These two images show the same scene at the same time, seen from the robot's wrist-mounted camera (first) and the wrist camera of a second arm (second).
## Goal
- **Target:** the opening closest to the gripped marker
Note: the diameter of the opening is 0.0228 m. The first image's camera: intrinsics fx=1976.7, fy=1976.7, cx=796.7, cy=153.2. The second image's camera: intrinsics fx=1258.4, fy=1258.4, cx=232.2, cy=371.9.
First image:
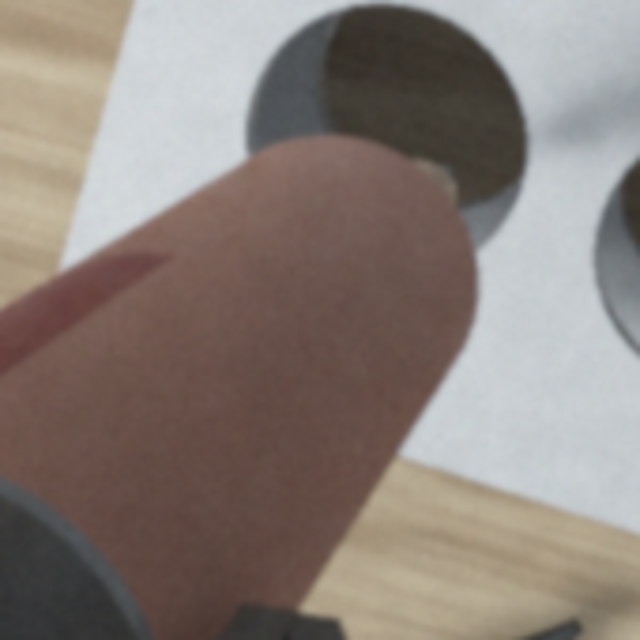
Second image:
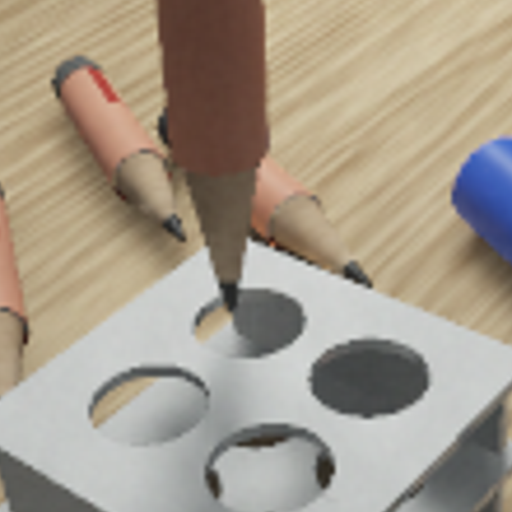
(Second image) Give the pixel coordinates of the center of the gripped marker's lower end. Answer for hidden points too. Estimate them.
[231, 311]
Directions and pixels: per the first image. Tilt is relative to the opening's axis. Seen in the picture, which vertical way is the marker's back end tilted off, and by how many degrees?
Up, 3°
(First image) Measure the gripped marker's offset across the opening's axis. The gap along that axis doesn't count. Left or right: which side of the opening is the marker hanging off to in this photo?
right
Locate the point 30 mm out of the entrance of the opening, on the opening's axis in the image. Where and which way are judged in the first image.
[294, 236]
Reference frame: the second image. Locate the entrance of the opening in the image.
[249, 322]
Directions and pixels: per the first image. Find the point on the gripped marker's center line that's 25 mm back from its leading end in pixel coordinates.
[372, 242]
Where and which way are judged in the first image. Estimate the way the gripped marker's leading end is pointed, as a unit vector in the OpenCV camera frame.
[0.00, -0.16, 0.99]
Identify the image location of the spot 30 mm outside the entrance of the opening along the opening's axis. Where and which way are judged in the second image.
[234, 194]
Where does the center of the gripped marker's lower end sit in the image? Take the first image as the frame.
[441, 174]
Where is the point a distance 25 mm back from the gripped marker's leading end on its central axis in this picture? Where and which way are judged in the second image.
[223, 202]
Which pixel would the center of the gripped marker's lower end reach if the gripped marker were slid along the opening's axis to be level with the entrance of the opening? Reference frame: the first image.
[456, 156]
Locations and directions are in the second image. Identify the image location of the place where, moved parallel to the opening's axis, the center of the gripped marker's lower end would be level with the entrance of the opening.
[234, 338]
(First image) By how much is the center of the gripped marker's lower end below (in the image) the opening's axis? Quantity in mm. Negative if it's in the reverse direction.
+1.1
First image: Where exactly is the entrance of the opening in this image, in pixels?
[387, 143]
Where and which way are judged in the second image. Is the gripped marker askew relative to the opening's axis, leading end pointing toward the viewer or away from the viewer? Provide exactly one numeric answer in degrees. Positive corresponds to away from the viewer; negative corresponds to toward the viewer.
+1
